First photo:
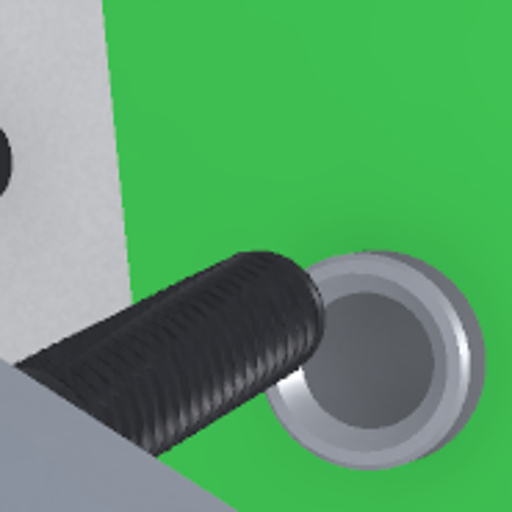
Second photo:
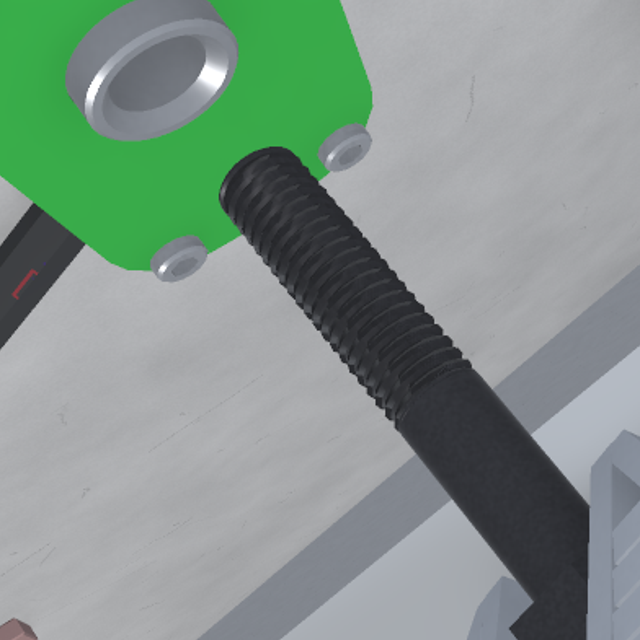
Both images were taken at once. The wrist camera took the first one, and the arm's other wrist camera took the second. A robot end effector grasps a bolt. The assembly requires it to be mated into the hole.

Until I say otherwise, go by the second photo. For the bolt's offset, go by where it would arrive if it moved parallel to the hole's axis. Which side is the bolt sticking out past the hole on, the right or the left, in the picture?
right
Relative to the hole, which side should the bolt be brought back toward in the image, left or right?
Left
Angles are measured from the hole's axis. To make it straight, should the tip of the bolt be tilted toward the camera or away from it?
The tip should be tilted 10° toward the camera.
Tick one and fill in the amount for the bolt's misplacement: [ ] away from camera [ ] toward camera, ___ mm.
Away from camera, 4.1 mm
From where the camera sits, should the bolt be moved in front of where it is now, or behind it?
in front
